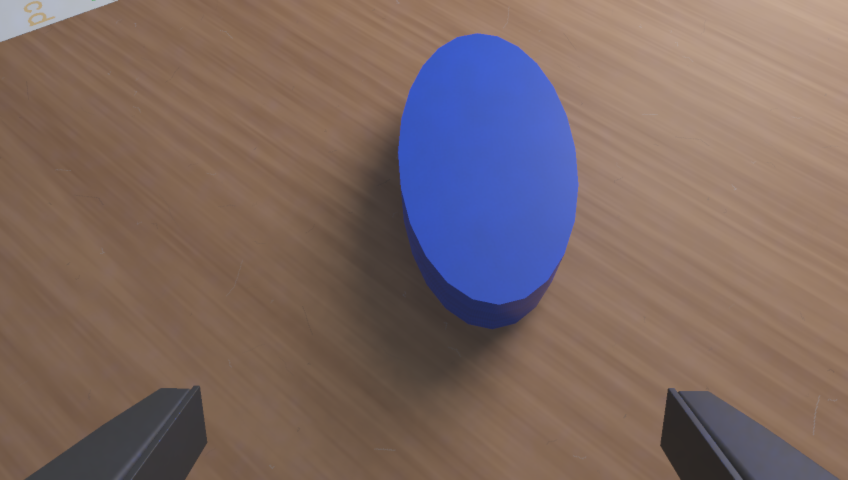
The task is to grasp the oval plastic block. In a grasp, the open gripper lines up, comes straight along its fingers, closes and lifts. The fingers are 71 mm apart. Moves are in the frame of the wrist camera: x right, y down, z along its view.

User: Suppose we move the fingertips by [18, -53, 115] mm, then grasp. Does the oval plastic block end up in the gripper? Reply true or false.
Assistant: true

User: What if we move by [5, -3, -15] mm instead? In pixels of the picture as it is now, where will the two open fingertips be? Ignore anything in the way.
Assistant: [196, 423] and [747, 427]

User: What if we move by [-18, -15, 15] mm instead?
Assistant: [136, 308] and [526, 309]
